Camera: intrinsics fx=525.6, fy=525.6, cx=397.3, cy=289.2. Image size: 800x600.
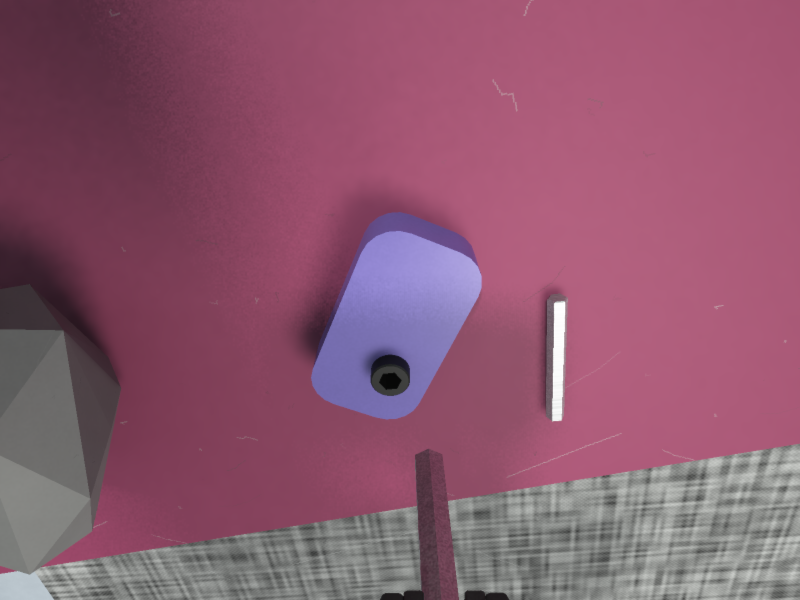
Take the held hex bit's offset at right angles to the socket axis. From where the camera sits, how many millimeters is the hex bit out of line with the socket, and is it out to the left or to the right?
8.0 mm, to the right

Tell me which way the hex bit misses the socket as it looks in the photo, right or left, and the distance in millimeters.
Right, 8.0 millimeters

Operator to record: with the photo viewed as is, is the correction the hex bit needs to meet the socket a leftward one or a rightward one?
Leftward

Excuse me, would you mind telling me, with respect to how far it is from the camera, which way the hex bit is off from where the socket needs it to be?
Too near the camera

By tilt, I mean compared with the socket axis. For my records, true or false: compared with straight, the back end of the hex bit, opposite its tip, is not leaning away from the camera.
True

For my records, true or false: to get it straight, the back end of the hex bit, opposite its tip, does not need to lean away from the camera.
False

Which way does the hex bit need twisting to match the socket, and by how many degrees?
Clockwise, 23°
